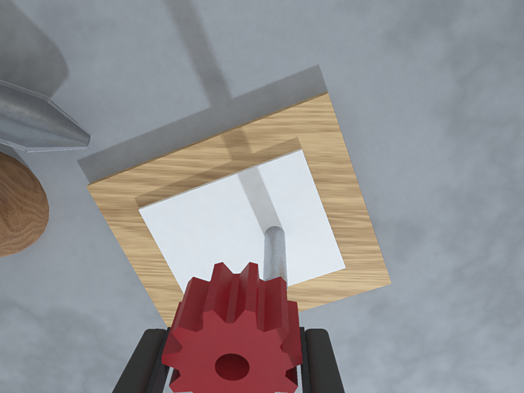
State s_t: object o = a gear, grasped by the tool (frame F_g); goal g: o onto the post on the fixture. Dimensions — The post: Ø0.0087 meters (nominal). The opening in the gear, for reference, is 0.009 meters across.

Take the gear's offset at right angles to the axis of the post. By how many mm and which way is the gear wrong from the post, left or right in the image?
11 mm left

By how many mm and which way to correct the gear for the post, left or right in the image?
11 mm right

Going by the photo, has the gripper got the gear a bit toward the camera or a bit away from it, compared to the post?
A bit toward the camera, 4 mm.

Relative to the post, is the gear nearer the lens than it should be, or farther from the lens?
Nearer
